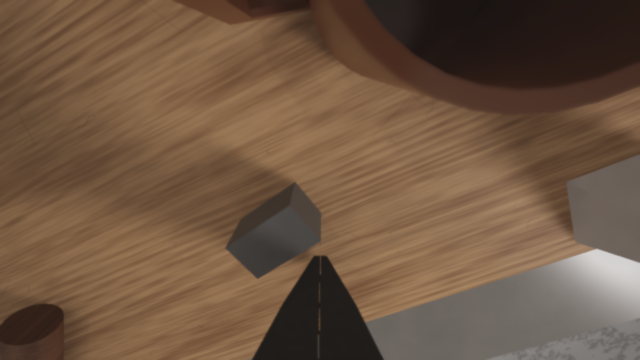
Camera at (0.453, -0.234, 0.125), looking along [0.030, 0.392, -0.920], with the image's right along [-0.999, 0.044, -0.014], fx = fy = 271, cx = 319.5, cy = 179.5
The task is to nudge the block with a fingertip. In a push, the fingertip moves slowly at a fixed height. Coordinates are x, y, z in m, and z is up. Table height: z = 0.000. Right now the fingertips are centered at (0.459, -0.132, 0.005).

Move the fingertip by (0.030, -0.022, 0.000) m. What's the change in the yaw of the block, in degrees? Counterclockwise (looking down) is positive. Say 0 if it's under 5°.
-37

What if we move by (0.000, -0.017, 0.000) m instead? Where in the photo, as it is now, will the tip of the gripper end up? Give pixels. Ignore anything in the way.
(318, 239)

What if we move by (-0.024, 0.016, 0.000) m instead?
(363, 286)
